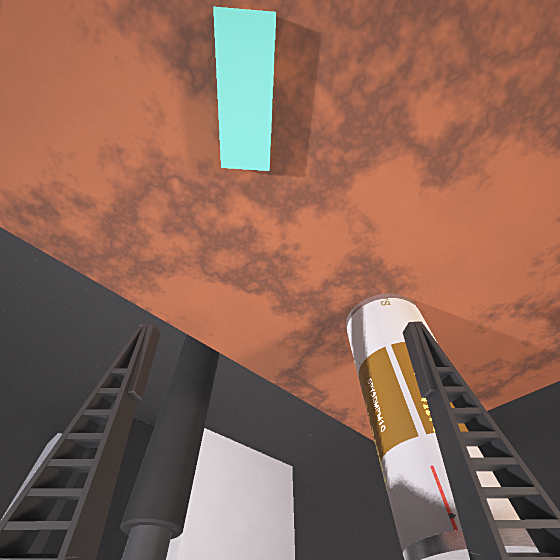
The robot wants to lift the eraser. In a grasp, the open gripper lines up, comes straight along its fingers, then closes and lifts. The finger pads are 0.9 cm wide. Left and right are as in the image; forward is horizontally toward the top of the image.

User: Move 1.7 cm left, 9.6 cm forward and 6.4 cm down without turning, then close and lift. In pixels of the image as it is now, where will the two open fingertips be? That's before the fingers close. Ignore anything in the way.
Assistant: (111, 45) and (367, 43)

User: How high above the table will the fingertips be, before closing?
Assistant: 0.9 cm

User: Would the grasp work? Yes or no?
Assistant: Yes

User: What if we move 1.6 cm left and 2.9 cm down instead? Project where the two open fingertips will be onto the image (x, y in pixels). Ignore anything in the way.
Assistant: (145, 286) and (353, 285)

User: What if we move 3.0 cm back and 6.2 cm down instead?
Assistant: (200, 293) and (361, 292)

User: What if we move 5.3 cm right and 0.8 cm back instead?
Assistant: (283, 341) and (521, 340)

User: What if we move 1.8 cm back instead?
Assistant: (167, 356) and (395, 355)

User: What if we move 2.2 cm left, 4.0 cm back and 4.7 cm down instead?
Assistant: (163, 320) and (329, 319)

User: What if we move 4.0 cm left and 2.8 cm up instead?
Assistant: (15, 385) and (316, 383)

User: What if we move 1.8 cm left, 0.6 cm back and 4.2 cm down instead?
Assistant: (152, 280) and (343, 279)
